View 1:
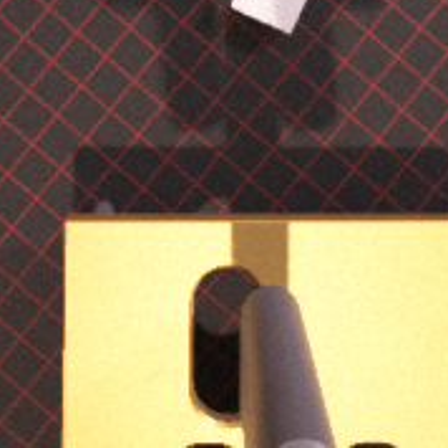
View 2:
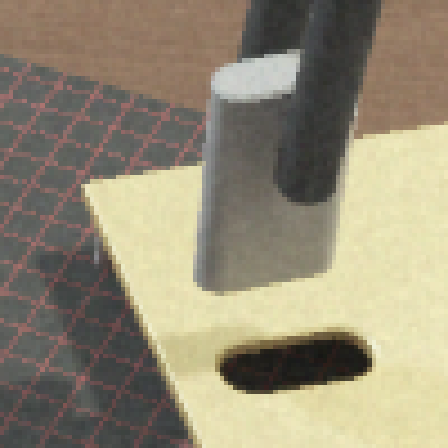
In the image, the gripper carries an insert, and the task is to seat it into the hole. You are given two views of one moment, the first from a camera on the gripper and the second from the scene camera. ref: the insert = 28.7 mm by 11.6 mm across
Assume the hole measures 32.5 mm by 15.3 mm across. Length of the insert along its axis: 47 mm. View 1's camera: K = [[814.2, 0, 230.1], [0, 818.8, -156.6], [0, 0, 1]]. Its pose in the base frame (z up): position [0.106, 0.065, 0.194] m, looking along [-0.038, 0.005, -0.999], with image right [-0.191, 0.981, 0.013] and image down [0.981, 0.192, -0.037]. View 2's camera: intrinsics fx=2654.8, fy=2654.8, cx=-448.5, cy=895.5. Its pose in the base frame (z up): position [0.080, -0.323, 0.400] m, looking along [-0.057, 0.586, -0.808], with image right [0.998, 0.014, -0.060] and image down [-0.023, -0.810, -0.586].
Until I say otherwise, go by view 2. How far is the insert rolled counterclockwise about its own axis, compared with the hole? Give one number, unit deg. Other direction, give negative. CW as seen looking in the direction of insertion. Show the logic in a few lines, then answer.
Across its leading end, its midline runs from (197, 283) to (328, 256)
Matched to the hole, that would run from (197, 283) to (328, 256)
So it's rolled about 0°
Final answer: 0

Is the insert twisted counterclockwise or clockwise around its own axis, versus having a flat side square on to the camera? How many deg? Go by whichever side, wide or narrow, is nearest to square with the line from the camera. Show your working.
Across its leading end, its midline runs from (197, 283) to (328, 256)
Square to the camera, that would run from (194, 265) to (331, 274)
So it's rolled about 24° counterclockwise
Final answer: 24 deg counterclockwise

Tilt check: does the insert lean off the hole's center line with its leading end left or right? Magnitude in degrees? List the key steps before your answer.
Leading end at (262, 269)
30 mm back along its center line: (278, 146)
If it were straight, that would be at (287, 148)
The difference has a component of 9.0 px left
At about 5.35 px/mm, that's 9.0 / 5.35 = 1.7 mm
Its tail end leans asin(1.7 / 30) = 3° that way, so its leading end points right
Final answer: 3 deg right

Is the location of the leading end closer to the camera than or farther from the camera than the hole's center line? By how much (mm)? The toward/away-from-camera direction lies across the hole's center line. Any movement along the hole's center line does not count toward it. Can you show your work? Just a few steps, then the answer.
View 2: leading end at (262, 269), hole at (297, 359)
View 1: leading end at (270, 361), hole at (228, 346)
Let g be the gap along the axis, d the offset away from view 2's camera, and s the offset to the right in view 2
s ≈ -10.3 mm
In view 2 it looks 16.0 mm out along the axis: 0.74 g + 0.67 d + 0.01 s = 16.0
In view 1 it looks 8.1 mm across the axis (right is positive): 0.88 d - 0.47 s = 8.1
Solving: g = 18.4 mm, d = 3.7 mm
Final answer: 3.7 mm farther

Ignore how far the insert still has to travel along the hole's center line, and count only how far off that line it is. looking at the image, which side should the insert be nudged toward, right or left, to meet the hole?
right

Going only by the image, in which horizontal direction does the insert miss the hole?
Leftward
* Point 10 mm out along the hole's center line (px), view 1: (228, 375)
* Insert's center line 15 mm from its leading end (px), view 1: (278, 409)
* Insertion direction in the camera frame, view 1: [-0.01, 0.04, 1.00]
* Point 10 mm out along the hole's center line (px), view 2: (305, 321)
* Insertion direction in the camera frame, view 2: [0.06, 0.59, 0.81]
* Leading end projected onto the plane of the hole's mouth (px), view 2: (248, 339)
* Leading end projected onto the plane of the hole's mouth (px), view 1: (265, 310)

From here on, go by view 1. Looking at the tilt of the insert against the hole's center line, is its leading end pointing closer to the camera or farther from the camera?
Farther
